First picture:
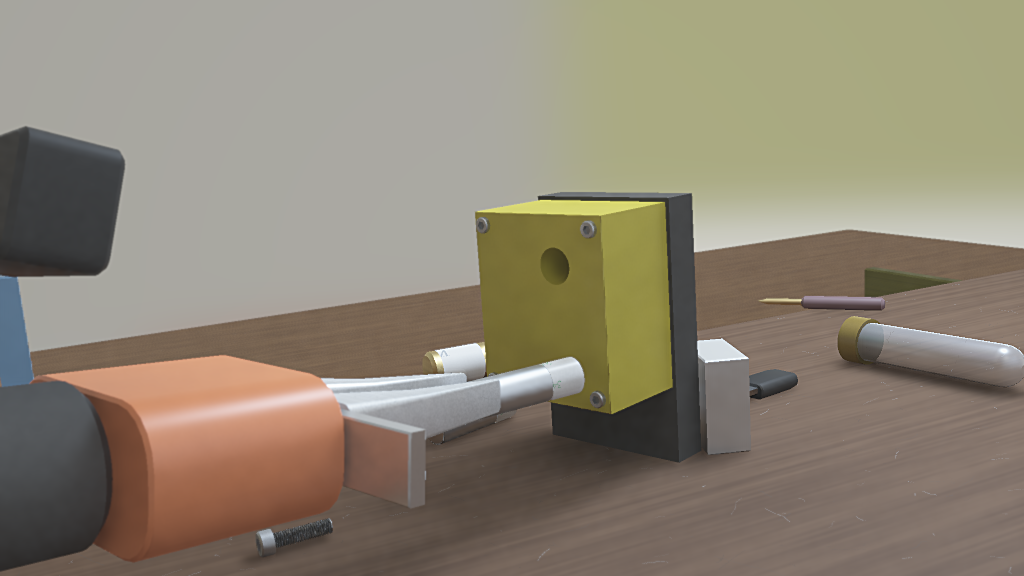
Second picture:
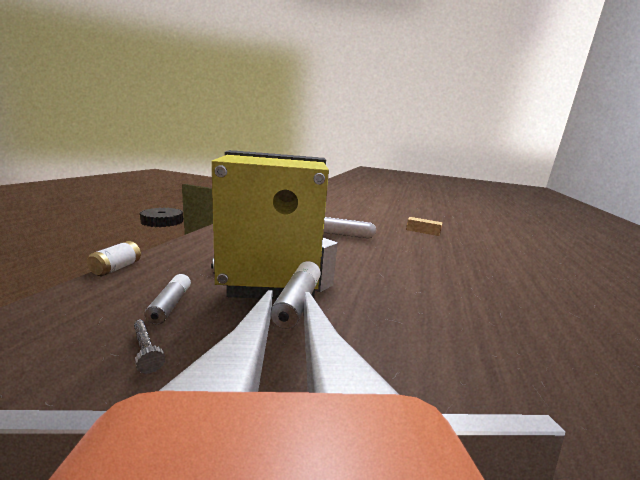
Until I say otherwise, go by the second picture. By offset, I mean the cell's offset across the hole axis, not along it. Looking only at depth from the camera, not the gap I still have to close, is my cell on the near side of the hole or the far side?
It's on the far side.

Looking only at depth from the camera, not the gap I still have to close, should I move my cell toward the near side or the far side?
Toward the near side.

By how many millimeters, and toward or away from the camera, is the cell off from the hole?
40.5 mm away from the camera.

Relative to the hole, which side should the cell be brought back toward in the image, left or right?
Left

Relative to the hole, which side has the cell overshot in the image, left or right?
Right

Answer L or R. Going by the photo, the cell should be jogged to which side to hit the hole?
L

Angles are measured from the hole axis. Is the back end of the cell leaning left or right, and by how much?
Left, 15°

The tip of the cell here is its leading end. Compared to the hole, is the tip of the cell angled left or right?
Right.

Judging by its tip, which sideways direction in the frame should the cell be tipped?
Left
